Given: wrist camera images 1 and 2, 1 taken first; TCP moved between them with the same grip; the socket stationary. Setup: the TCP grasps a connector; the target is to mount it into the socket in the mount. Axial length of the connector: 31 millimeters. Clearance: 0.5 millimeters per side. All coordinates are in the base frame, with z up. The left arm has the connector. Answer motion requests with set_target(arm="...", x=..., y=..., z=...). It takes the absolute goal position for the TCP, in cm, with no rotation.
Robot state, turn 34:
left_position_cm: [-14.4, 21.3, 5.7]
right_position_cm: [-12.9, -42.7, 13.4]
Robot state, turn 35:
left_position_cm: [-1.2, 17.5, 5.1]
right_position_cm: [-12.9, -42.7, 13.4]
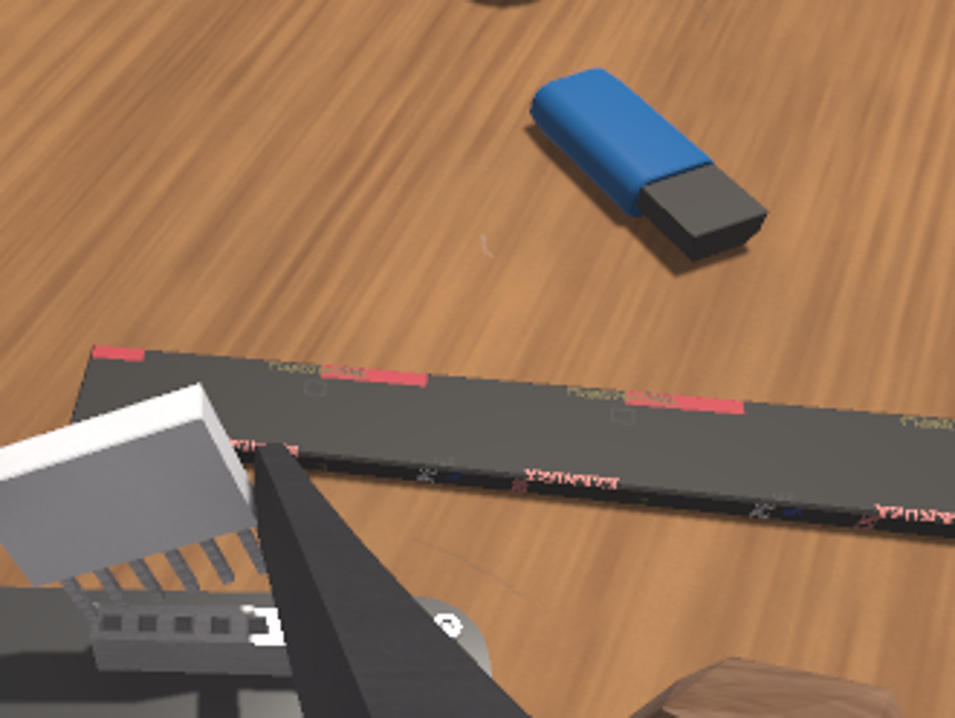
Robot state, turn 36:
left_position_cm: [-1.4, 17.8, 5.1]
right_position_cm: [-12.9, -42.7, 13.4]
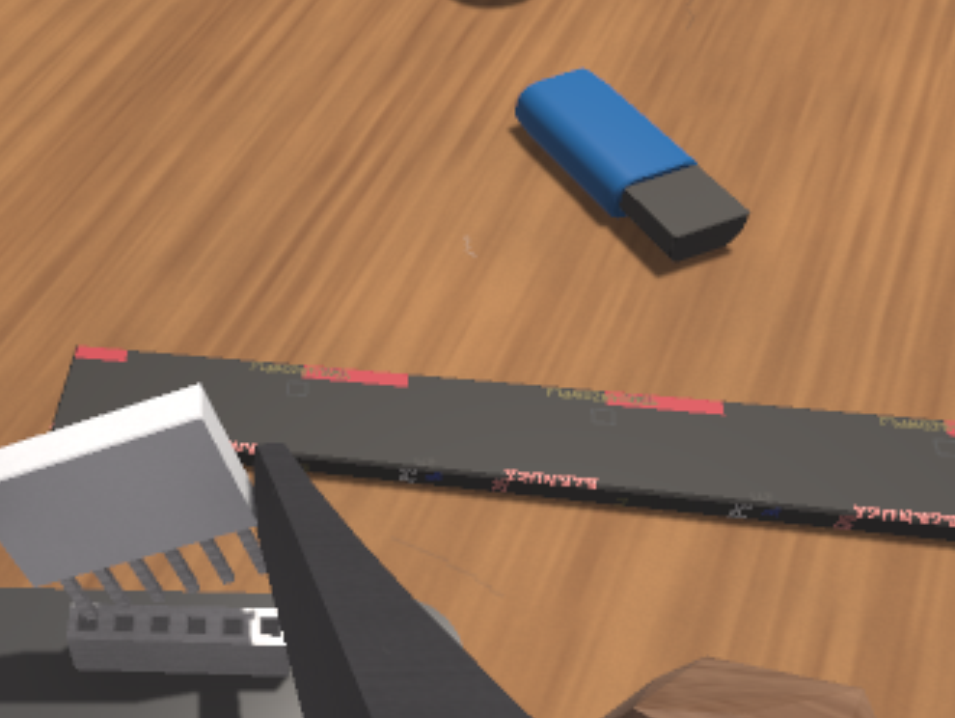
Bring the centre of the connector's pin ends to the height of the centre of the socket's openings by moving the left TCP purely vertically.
set_target(arm="left", x=-1.4, y=17.8, z=4.6)
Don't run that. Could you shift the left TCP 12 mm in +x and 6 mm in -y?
set_target(arm="left", x=-0.2, y=17.2, z=5.1)
